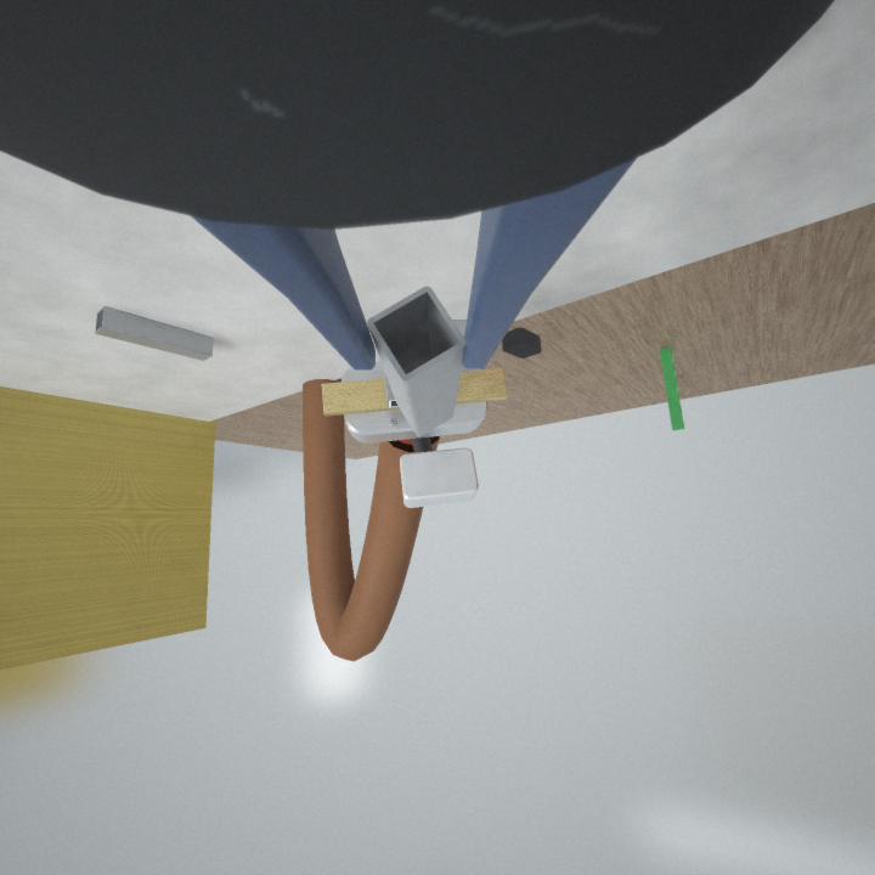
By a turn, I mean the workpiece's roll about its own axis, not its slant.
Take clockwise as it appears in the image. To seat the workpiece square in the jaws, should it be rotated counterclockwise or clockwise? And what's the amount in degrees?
Clockwise, 31.2°
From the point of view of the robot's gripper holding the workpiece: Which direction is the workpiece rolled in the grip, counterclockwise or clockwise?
Counterclockwise
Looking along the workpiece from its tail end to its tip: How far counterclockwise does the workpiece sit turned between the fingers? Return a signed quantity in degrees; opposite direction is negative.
+31.2
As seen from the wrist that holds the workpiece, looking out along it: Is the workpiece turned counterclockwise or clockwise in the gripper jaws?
Counterclockwise
